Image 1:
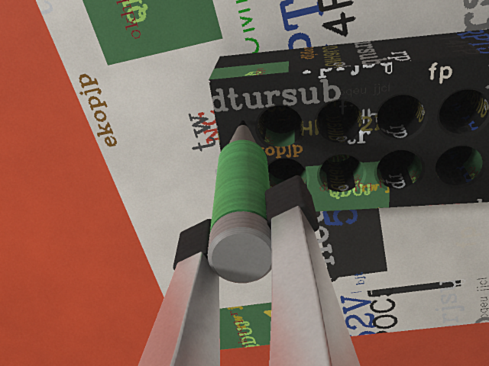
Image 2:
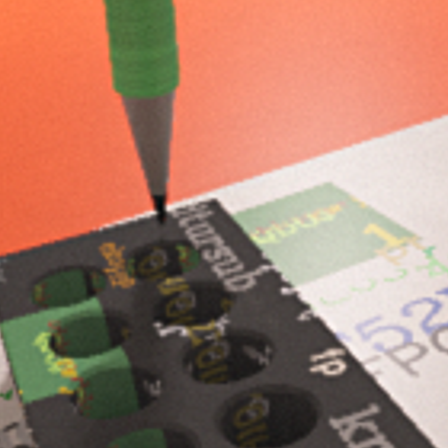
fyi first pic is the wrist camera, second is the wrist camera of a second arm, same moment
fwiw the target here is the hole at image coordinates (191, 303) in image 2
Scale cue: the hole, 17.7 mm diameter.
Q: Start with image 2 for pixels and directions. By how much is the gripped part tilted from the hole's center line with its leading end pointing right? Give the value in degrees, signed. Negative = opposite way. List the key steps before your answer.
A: Leading end at (162, 224)
50 mm back along its center line: (141, 29)
If it were straight, that would be at (128, 25)
The difference has a component of 12.5 px right
At about 4.47 px/mm, that's 12.5 / 4.47 = 2.8 mm
Its tail end leans asin(2.8 / 50) = 3° that way, so its leading end points left
=> -3
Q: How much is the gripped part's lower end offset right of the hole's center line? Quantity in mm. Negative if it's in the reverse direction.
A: -3.3
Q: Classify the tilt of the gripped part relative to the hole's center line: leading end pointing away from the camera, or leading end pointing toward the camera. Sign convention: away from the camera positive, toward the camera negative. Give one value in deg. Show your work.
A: If it were straight, the gripped part would be seen about 65° from end-on
It's seen about 60° from end-on
Its tail end leans 65 - 60 = 5° toward the camera, so its leading end points away from the camera
=> 5
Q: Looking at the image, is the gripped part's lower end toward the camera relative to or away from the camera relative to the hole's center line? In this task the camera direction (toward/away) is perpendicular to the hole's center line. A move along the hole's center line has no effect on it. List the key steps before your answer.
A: Image 2: leading end at (162, 224), hole at (191, 303)
Image 1: leading end at (242, 122), hole at (339, 123)
Let g be the gap along the axis, d the offset away from image 2's camera, and s the offset to the right in image 2
s ≈ -3.3 mm
In image 2 it looks 20.0 mm out along the axis: 0.87 g + 0.5 d = 20.0
In image 1 it looks -36.0 mm across the axis (right is positive): -0.94 d + 0.34 s = -36.0
Solving: g = 1.7 mm, d = 37.1 mm
=> Away
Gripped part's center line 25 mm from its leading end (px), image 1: (242, 147)
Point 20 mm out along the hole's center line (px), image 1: (343, 145)
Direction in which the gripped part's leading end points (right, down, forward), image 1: [0.00, -0.46, 0.89]
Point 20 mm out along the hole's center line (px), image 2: (176, 219)
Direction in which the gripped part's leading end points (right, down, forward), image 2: [0.03, 0.87, 0.48]
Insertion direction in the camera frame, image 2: [0.10, 0.90, 0.42]
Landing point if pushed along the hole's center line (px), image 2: (163, 231)
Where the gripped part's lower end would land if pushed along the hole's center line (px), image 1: (243, 120)
